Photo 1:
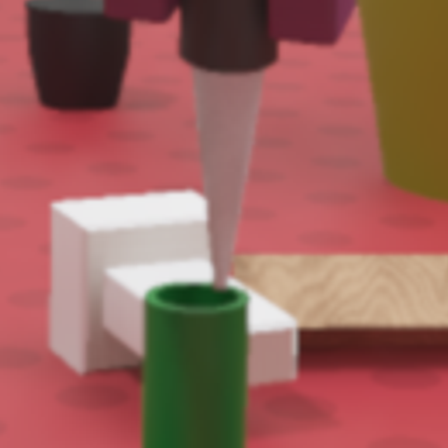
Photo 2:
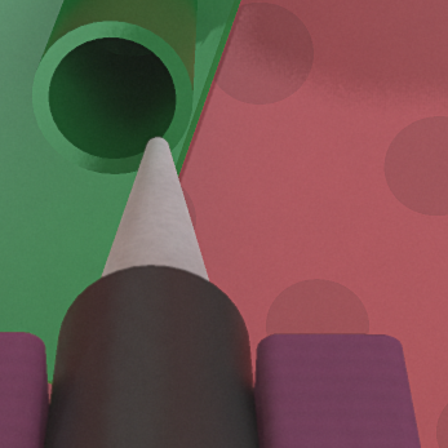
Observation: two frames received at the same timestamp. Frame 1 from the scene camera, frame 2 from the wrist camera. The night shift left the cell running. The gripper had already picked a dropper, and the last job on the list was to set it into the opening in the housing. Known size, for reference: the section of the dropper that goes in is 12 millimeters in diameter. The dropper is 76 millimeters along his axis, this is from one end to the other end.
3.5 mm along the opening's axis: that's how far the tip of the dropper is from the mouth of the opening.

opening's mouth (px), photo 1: (197, 295)
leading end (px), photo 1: (220, 285)
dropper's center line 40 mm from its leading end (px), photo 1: (228, 48)
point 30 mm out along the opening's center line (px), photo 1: (201, 119)
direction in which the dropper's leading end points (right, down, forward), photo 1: [-0.06, 0.93, 0.36]
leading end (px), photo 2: (157, 147)
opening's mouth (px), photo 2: (112, 98)
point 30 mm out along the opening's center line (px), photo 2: (88, 207)
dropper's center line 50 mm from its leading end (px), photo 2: (152, 432)
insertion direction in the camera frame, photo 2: [0.09, -0.23, 0.97]
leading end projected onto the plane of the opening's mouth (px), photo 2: (159, 136)
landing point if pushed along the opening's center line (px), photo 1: (219, 306)

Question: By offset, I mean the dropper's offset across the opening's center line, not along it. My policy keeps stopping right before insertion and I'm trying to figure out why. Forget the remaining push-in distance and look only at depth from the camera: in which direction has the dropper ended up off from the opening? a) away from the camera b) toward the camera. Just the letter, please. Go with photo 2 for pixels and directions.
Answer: a

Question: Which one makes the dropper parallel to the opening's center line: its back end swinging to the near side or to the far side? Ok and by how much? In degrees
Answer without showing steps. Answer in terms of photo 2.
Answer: near side, 4 deg

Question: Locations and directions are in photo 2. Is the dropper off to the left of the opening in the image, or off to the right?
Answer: It's off to the right.

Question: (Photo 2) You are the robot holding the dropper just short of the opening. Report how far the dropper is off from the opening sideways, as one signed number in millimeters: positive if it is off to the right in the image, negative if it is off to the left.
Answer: +5.8 mm
